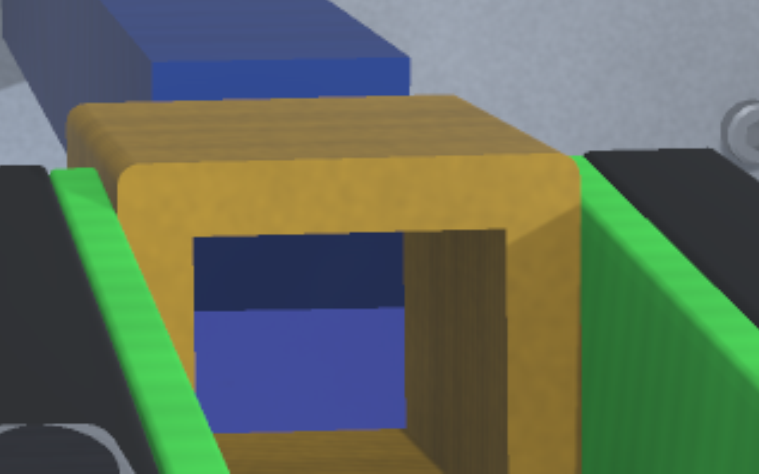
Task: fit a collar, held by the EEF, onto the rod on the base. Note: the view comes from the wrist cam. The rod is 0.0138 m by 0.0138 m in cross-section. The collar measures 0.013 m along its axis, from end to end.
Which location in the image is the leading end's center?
(268, 297)

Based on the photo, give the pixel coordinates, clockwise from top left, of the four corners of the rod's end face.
(152, 61), (410, 57), (408, 307), (153, 312)

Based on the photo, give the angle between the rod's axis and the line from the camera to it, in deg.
23°

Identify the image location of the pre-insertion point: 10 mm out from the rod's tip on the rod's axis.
(338, 249)

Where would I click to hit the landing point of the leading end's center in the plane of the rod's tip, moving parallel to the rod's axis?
(250, 272)

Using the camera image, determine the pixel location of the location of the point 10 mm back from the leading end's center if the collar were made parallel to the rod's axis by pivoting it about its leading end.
(326, 377)

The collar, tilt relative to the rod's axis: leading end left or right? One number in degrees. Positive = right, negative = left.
-1

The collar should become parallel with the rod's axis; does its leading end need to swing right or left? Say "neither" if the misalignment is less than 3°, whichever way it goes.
neither

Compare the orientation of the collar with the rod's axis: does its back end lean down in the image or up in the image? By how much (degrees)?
up, 3°

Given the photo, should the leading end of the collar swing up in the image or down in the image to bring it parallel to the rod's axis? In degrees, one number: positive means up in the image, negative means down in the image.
3

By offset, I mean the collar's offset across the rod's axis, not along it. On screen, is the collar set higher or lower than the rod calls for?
lower

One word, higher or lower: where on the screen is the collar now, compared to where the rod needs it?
lower
